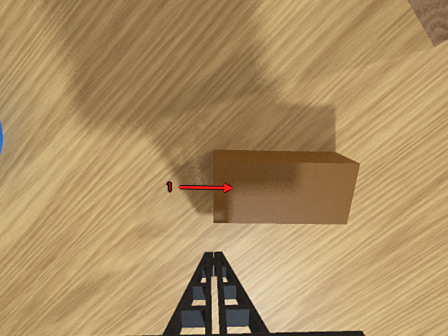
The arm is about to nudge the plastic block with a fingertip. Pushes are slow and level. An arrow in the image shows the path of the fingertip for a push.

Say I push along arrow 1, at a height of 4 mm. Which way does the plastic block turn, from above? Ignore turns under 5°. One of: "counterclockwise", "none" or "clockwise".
none
